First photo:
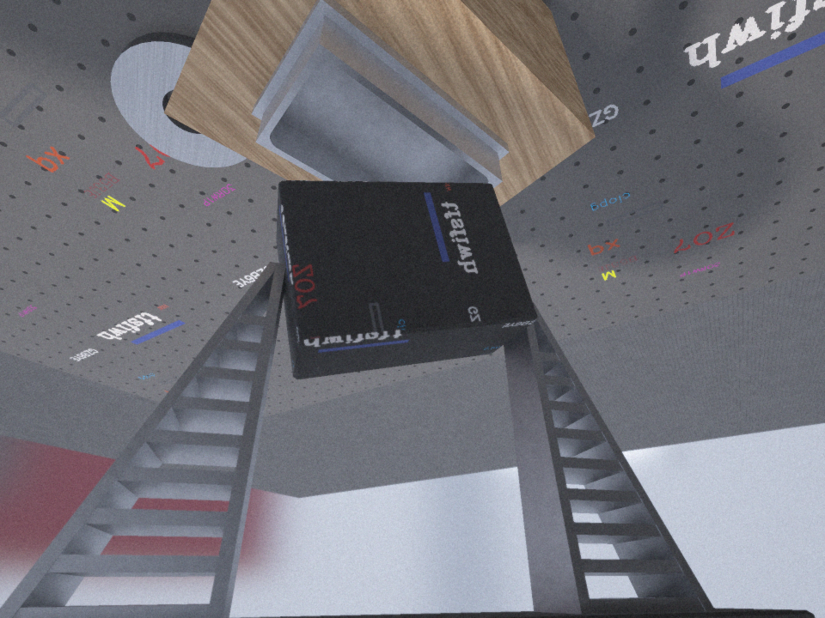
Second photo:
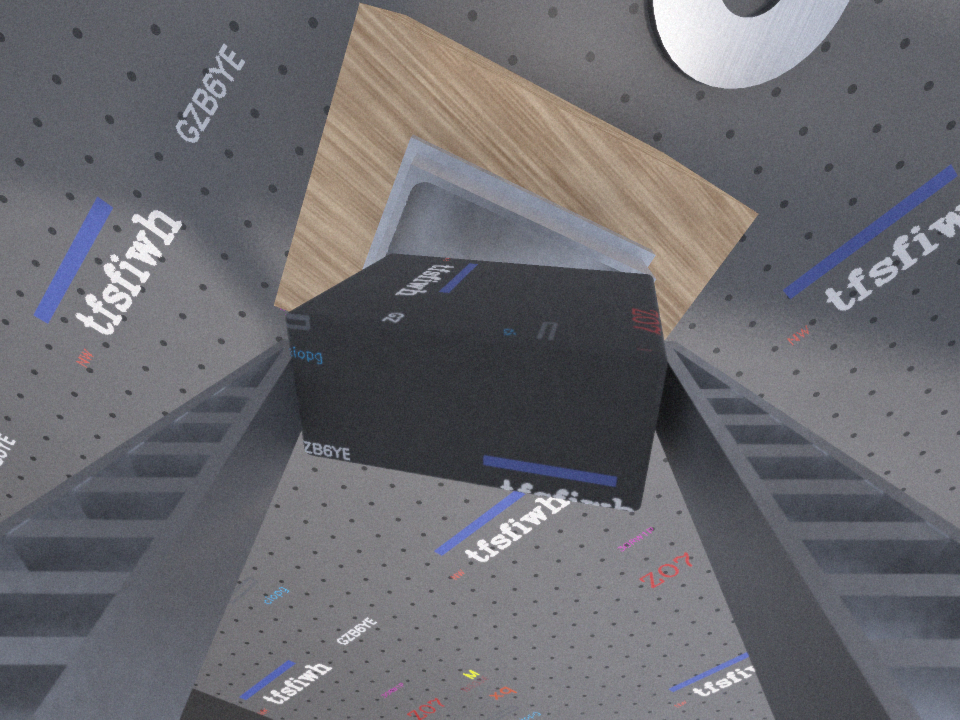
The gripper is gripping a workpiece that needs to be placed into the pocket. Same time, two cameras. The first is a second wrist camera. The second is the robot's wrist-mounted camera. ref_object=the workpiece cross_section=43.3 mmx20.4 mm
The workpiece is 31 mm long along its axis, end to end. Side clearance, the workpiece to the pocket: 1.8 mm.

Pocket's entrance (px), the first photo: (385, 162)
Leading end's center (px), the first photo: (383, 211)
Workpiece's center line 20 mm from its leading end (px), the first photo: (402, 296)
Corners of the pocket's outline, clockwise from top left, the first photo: (322, 55), (493, 182), (426, 234), (265, 141)
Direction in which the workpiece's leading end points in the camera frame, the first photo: [-0.21, -0.91, 0.36]
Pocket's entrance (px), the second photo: (507, 287)
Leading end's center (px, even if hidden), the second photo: (511, 321)
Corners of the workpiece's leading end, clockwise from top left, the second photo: (391, 256), (649, 277), (632, 388), (396, 358)
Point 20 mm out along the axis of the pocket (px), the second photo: (512, 338)
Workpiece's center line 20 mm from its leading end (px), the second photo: (482, 372)
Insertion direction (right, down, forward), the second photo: [0.00, -0.52, 0.85]
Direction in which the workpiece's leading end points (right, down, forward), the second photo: [0.24, -0.40, 0.88]
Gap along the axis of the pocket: 14.9 mm
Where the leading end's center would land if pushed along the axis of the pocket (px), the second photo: (507, 286)
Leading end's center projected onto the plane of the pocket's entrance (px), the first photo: (384, 164)

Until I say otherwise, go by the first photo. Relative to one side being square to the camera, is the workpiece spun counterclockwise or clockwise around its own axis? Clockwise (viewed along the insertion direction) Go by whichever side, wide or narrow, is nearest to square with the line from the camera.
Clockwise

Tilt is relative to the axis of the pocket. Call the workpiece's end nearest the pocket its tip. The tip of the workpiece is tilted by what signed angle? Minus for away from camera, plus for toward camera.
+9.6°

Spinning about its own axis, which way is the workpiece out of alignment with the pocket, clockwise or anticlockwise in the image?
It's out anticlockwise.

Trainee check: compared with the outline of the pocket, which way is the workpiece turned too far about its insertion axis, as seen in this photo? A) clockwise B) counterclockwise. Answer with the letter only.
B

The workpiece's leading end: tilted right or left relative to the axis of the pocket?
Left

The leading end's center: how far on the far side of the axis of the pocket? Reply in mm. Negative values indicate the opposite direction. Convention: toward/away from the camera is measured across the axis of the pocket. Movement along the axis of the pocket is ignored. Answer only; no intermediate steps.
0.4

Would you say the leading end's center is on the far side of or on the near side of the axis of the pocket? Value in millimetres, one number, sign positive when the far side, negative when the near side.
0.4
